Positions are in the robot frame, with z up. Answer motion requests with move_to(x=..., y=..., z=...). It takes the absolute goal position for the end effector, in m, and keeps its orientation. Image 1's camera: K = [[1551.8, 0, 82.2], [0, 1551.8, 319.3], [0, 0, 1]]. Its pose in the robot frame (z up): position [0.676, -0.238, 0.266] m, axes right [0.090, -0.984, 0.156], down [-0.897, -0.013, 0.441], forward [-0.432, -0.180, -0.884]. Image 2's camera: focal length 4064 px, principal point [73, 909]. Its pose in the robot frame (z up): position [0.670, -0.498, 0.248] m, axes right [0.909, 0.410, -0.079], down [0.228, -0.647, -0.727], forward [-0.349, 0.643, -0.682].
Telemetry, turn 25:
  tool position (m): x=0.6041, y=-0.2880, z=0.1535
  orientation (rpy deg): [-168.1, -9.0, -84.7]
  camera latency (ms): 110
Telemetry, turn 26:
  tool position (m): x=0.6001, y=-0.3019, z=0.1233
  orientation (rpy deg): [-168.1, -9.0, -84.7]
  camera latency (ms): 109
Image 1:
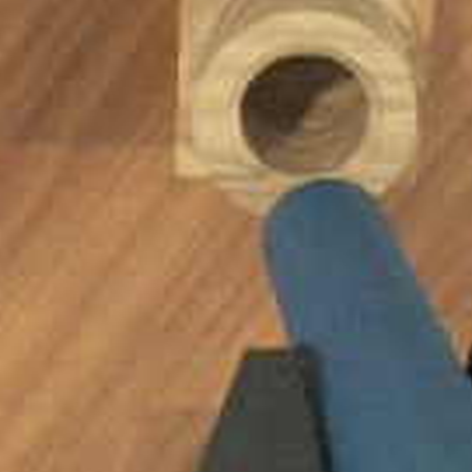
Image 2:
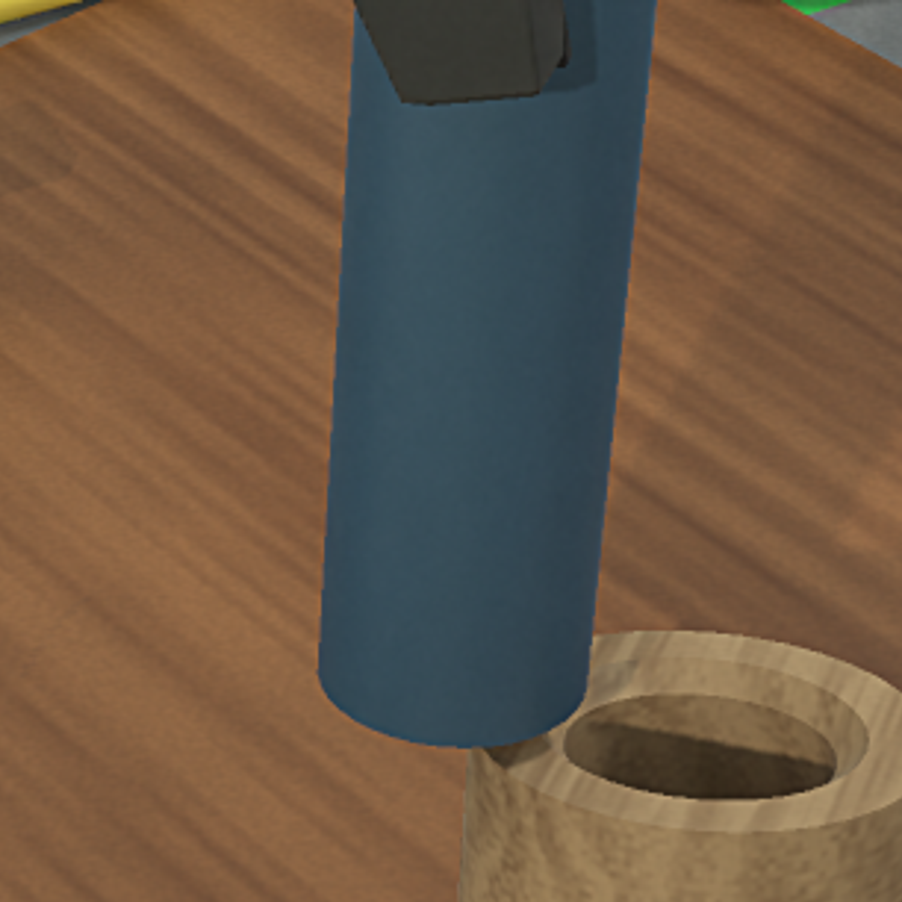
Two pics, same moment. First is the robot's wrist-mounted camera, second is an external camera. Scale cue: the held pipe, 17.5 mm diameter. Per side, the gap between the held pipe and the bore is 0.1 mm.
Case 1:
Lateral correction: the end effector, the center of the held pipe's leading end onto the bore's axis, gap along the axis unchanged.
move_to(x=0.6155, y=-0.2968, z=0.1223)

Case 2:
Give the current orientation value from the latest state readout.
[-168.1, -9.0, -84.7]

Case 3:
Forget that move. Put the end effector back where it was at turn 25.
move_to(x=0.6041, y=-0.2880, z=0.1535)
